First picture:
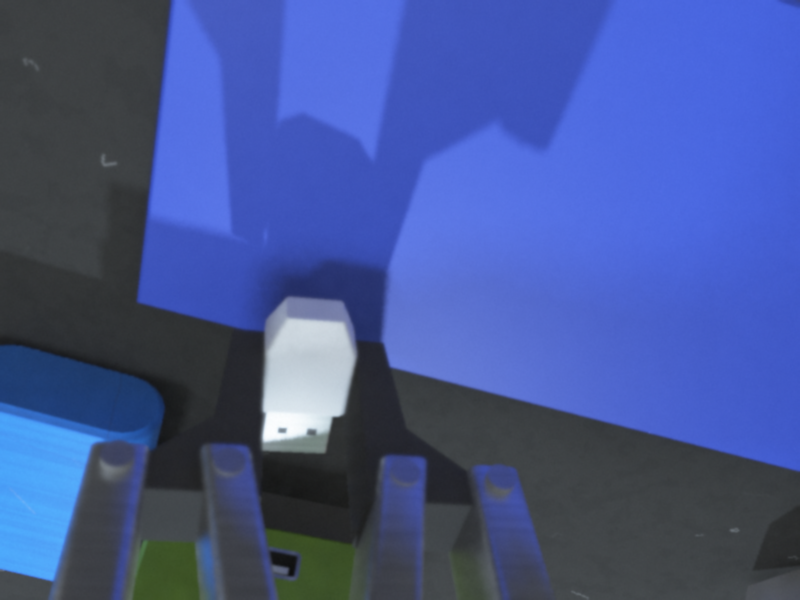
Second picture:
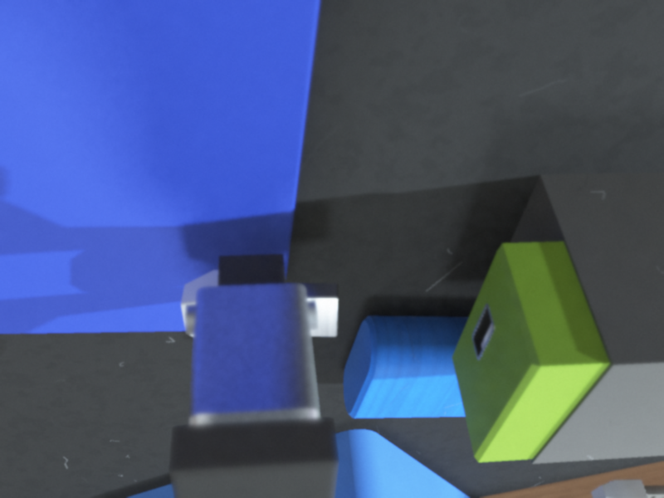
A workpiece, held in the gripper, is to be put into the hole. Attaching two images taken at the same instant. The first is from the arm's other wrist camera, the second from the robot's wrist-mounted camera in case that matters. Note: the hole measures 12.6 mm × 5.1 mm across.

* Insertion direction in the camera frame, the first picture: [-0.23, 0.73, 0.64]
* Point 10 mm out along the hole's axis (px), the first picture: (272, 534)
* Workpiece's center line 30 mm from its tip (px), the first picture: (314, 318)
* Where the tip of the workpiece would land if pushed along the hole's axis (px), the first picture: (271, 531)
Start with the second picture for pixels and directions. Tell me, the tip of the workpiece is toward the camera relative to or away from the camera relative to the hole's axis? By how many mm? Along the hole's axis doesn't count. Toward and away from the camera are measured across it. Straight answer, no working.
Away, 4 mm
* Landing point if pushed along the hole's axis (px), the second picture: (475, 304)
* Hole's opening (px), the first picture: (266, 560)
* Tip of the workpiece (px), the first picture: (292, 443)
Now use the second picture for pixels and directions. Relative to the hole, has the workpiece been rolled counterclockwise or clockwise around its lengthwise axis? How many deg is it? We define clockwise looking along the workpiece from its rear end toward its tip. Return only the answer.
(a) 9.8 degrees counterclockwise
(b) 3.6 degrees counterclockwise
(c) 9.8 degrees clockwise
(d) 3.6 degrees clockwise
a
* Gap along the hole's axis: 30 mm
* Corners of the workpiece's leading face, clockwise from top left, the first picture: (260, 433), (324, 436), (325, 454), (260, 451)
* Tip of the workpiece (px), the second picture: (337, 310)
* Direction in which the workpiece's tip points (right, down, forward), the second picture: [1.00, 0.01, 0.01]
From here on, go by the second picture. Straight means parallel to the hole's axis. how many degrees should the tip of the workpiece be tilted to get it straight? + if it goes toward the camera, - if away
-4.9°
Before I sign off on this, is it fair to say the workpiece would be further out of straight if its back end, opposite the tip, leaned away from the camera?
Yes
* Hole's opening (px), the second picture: (482, 332)
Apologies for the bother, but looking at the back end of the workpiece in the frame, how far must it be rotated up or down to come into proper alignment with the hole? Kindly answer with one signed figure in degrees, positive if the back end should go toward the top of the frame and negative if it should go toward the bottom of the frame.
-2.8°
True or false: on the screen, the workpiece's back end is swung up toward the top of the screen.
True
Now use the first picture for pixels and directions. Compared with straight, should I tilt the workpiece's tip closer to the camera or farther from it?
Farther from the camera.
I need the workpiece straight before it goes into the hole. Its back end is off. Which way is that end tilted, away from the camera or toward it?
Away from the camera.
